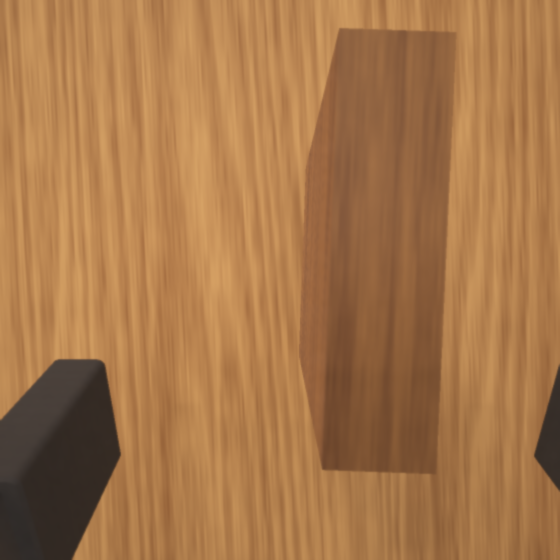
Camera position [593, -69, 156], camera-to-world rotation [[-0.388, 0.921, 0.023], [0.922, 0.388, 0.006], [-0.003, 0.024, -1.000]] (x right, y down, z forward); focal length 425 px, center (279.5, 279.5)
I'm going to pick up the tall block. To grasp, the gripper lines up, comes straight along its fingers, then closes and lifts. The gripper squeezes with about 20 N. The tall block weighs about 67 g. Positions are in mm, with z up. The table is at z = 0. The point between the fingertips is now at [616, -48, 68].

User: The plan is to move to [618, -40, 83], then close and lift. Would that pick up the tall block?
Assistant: Yes.
